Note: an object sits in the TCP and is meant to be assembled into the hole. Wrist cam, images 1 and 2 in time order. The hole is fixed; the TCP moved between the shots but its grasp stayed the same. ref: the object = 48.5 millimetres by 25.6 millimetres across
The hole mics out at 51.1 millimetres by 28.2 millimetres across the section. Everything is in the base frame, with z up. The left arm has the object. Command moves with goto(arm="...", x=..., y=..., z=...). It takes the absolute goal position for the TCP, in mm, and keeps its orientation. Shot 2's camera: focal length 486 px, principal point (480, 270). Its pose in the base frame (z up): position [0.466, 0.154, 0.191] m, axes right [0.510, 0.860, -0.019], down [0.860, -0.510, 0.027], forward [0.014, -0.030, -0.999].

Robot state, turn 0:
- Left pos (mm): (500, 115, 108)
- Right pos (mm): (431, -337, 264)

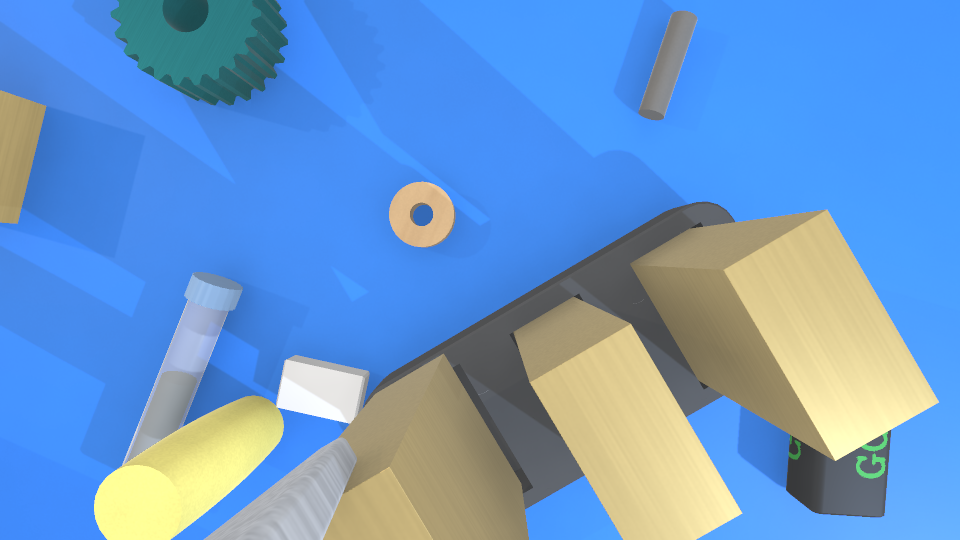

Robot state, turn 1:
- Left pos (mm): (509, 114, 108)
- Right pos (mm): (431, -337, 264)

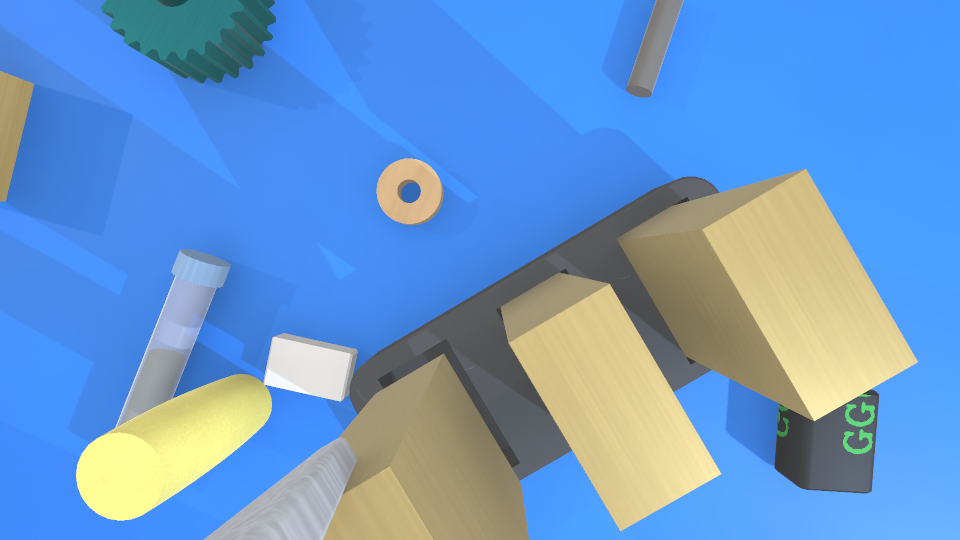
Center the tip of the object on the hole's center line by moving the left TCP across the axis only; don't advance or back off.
goto(arm="left", x=508, y=113, z=108)

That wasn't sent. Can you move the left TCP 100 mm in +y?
goto(arm="left", x=509, y=214, z=108)

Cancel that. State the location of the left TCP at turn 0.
(500, 115, 108)
